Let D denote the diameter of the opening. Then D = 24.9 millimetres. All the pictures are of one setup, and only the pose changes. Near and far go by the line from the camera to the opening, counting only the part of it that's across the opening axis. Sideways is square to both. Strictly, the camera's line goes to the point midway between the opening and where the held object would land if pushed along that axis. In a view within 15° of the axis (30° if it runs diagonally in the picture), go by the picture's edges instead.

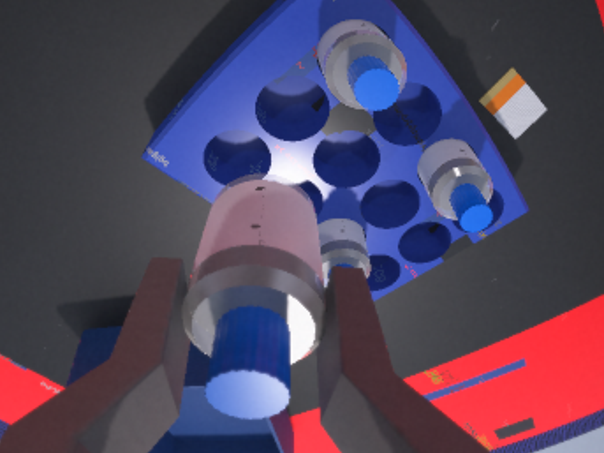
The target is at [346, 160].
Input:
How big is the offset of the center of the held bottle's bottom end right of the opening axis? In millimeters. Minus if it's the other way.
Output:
-24.8

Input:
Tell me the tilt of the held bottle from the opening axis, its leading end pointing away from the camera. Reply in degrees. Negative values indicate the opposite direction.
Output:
8

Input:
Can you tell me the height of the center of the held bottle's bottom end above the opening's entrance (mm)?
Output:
57.5

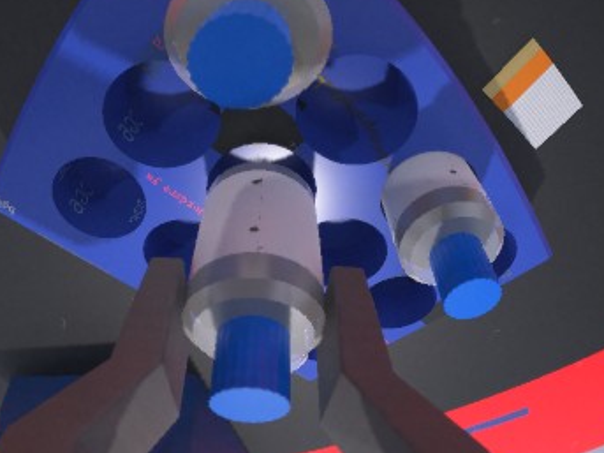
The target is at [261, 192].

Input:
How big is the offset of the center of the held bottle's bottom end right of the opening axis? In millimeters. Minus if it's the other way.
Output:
0.0

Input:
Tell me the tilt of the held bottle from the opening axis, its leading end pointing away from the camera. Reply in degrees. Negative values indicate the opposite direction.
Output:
0

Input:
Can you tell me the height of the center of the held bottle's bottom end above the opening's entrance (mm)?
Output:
4.2

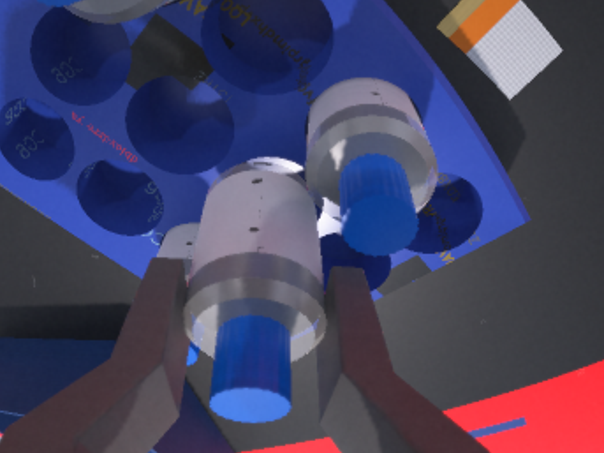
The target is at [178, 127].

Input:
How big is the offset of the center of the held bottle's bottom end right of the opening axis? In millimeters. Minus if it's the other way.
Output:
22.7

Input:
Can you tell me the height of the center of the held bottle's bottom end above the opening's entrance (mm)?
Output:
7.1

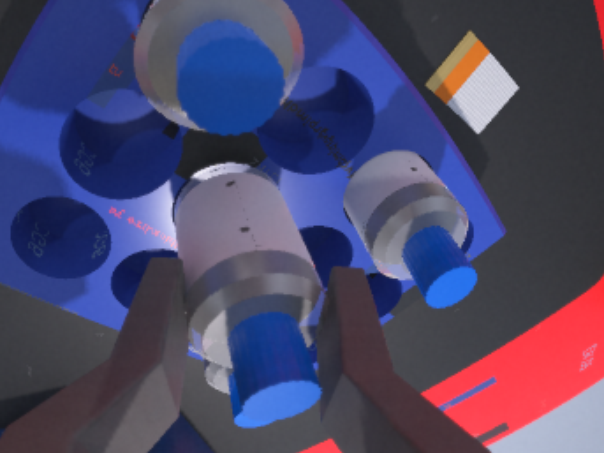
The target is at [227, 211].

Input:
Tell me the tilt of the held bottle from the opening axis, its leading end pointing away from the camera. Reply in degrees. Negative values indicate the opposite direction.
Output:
0

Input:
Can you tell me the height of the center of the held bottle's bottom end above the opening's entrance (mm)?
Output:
1.6

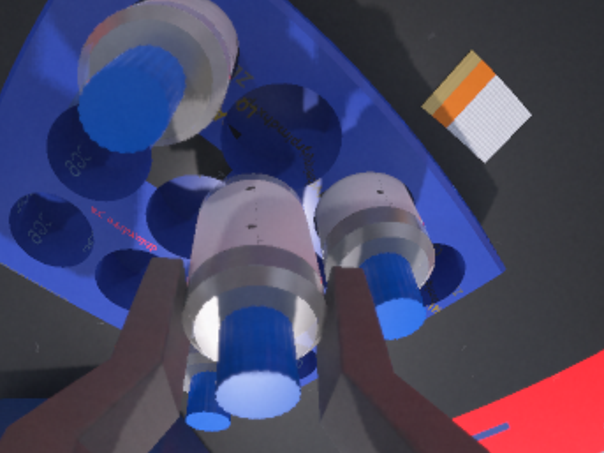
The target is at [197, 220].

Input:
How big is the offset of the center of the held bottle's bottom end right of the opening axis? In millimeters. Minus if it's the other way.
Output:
12.2

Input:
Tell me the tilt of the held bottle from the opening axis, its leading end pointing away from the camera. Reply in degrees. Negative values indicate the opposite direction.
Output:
5

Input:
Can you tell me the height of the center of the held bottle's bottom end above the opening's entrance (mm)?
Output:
2.9

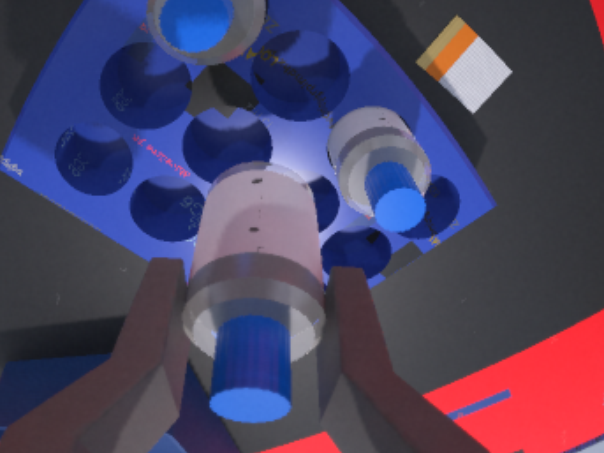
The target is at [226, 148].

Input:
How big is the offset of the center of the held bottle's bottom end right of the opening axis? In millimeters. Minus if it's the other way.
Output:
9.4

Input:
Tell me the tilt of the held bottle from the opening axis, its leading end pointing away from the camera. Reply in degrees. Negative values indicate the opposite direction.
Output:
-4

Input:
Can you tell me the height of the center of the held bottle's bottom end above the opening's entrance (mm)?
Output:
27.8

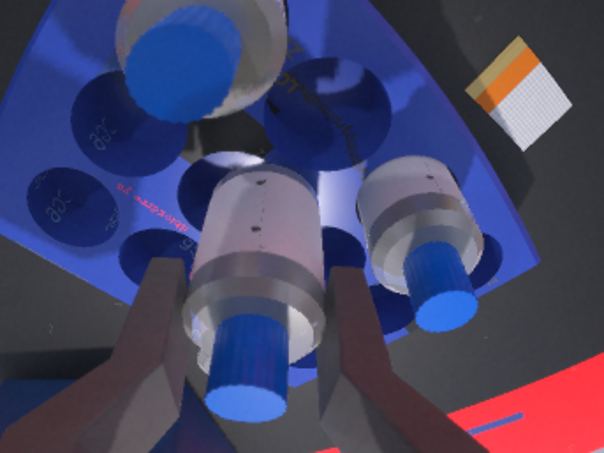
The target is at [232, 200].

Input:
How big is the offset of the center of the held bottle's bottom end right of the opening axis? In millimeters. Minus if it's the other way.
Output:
7.2

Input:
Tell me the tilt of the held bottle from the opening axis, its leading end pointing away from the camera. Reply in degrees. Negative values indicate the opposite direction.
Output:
1

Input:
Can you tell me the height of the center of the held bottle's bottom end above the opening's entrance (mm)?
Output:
1.3
